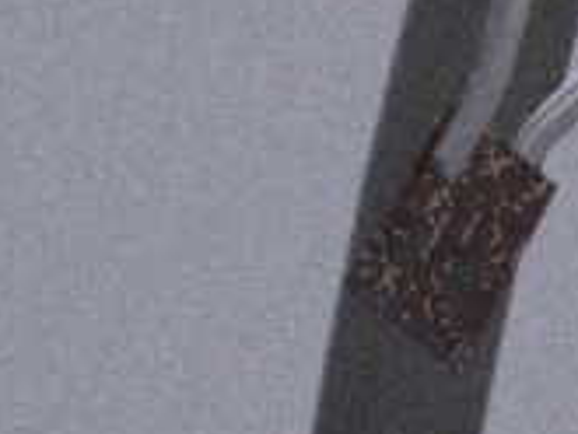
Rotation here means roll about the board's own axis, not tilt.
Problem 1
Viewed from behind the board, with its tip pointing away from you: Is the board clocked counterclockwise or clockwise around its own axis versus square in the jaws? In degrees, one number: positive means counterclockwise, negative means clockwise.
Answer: -24.0
